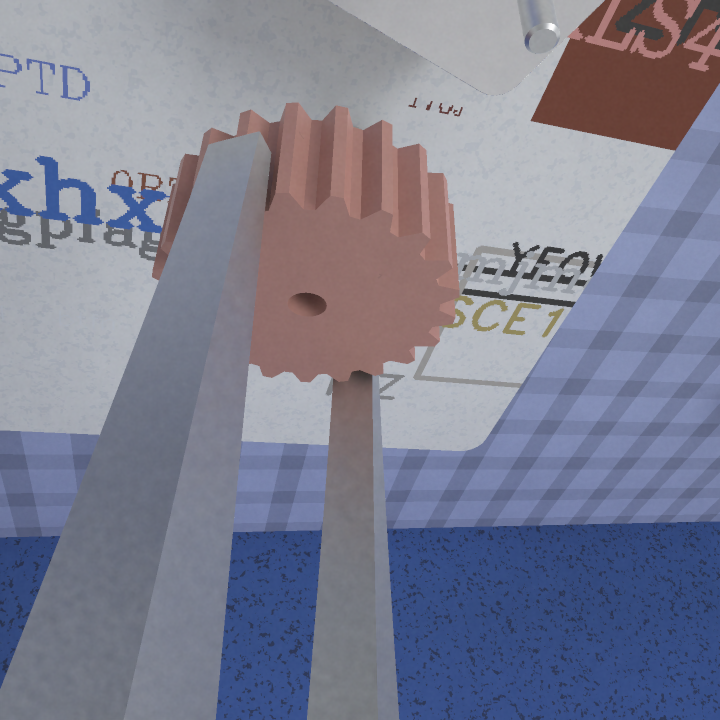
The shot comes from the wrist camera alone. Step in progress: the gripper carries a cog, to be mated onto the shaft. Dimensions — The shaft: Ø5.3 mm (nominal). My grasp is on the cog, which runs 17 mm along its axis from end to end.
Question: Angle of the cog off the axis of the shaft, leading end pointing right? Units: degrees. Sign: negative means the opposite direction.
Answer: 1

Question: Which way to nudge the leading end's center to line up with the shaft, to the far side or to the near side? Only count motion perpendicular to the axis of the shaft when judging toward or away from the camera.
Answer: Near side

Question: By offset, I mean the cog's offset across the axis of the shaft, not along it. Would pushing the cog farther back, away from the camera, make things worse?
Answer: Yes

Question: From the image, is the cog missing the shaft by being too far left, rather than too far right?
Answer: Yes

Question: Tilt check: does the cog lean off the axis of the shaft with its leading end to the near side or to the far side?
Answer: Far side

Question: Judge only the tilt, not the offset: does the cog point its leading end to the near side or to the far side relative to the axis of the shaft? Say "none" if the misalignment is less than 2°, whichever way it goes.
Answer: Far side

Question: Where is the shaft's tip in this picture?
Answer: [542, 41]

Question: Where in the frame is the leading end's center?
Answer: [313, 220]

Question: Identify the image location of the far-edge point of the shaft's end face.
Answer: [541, 53]

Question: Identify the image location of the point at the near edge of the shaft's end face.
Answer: [544, 28]

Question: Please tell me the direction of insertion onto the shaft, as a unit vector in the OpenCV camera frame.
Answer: [0.00, -0.87, 0.49]

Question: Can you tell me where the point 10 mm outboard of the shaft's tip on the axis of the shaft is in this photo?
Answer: [551, 86]

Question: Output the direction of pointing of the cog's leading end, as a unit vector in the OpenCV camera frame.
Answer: [0.02, -0.84, 0.54]

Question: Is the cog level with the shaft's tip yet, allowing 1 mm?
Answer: No

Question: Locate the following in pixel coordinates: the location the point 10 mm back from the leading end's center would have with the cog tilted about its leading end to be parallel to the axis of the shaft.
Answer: [311, 271]

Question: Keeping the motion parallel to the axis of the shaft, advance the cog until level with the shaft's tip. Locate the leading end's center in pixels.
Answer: [317, 132]
